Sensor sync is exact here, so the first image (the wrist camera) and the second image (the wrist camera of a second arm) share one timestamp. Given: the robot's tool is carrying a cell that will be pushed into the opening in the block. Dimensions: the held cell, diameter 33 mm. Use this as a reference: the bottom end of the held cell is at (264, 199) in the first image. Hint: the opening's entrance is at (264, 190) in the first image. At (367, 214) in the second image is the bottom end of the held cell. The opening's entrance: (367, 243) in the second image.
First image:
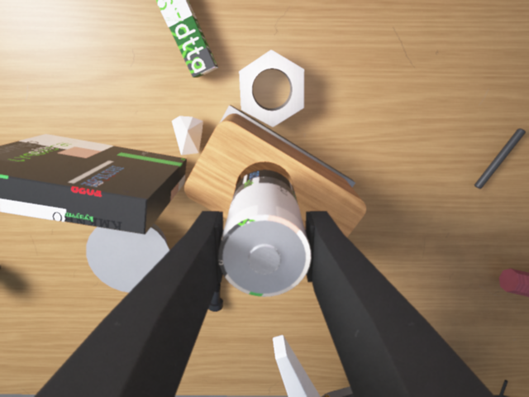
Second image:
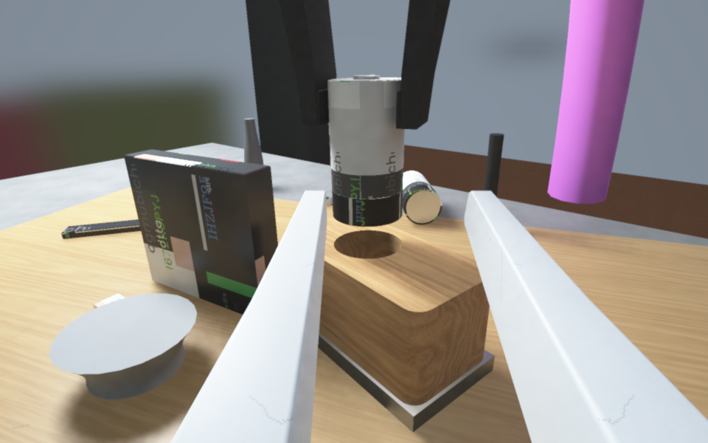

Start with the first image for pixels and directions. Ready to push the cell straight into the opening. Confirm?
Yes. It's lined up and straight, so slide it straight in.
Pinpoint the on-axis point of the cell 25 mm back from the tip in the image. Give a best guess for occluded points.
(264, 218)
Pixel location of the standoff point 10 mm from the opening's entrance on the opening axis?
(264, 195)
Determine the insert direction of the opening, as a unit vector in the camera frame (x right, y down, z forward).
[0.00, -0.34, 0.94]
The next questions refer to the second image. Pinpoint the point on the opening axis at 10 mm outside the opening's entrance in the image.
(367, 224)
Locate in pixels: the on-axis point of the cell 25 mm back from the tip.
(367, 162)
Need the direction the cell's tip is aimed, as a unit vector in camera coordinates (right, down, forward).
[0.02, 0.93, 0.37]
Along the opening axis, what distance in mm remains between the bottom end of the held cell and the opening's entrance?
15.2 mm
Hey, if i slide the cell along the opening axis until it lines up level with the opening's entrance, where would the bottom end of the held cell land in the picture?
(367, 243)
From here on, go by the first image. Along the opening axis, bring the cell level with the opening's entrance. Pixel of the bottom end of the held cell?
(264, 190)
